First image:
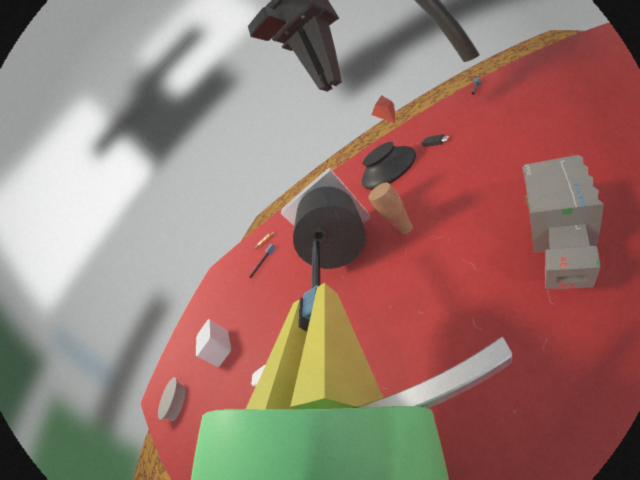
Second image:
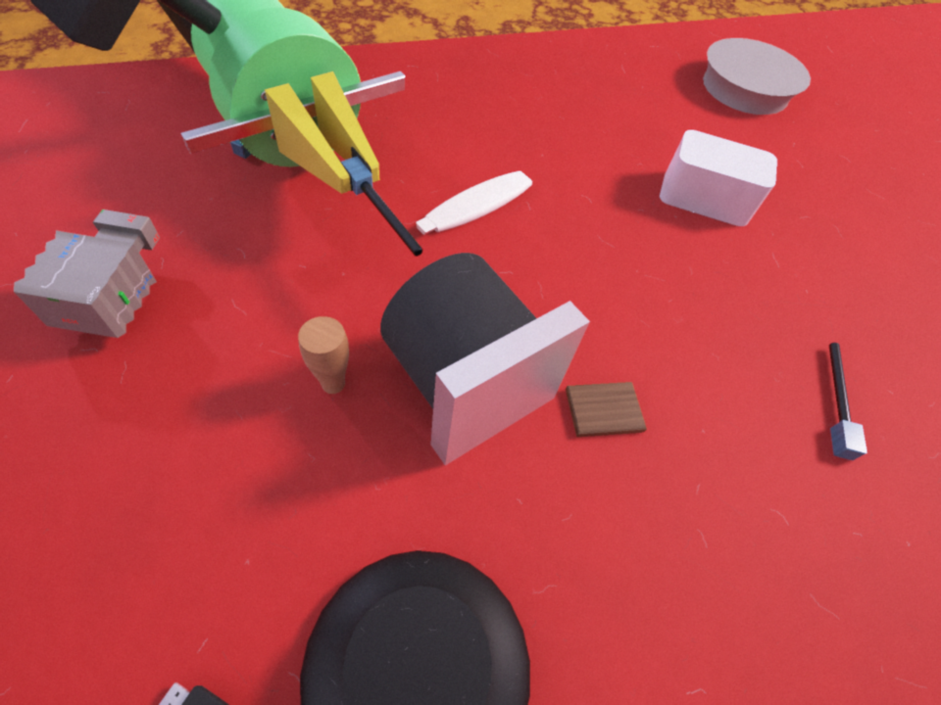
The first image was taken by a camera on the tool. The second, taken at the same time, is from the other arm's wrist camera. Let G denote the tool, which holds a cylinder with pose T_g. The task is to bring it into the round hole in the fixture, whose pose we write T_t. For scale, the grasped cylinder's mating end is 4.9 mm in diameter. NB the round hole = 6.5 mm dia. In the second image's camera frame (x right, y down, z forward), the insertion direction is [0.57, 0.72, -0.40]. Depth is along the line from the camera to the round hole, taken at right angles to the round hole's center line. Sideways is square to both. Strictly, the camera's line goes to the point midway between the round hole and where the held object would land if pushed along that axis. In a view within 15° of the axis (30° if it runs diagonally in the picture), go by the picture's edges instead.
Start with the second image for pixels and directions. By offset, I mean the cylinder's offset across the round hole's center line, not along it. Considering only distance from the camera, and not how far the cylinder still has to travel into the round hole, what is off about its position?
It is too close to the camera

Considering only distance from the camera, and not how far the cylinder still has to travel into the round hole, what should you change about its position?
Move it farther from the camera

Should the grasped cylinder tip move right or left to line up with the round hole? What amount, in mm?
2 mm left

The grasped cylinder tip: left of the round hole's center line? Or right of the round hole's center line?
Right

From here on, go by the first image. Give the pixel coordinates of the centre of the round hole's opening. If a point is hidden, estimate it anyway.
(319, 235)

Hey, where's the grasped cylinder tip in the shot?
(315, 242)

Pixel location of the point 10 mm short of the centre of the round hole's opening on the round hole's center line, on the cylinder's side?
(319, 242)

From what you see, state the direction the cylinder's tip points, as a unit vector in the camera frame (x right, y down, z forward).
[-0.02, -0.51, 0.86]

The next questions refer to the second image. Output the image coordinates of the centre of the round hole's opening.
(436, 280)

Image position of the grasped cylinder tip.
(419, 252)

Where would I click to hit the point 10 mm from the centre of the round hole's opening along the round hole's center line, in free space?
(424, 266)

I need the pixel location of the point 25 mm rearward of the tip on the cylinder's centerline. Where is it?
(390, 217)

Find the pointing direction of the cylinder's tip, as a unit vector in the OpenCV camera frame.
[0.57, 0.73, -0.39]

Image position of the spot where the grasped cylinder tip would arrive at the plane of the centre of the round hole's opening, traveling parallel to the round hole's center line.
(437, 274)

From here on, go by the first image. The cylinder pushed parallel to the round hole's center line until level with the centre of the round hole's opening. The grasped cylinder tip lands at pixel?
(315, 232)
